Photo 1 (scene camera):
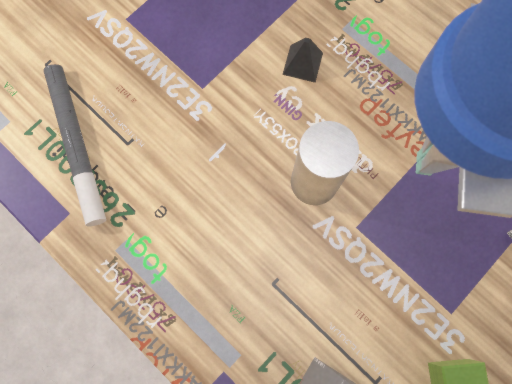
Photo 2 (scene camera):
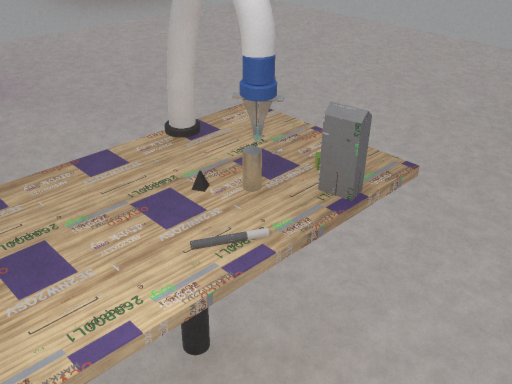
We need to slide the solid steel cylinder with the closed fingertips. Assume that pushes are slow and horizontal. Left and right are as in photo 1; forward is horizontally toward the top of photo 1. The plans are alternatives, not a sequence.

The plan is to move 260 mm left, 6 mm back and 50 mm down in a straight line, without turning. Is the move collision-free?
No

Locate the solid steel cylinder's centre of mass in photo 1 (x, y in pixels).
(320, 167)

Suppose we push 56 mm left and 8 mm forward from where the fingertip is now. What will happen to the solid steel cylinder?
It starts to tip over.
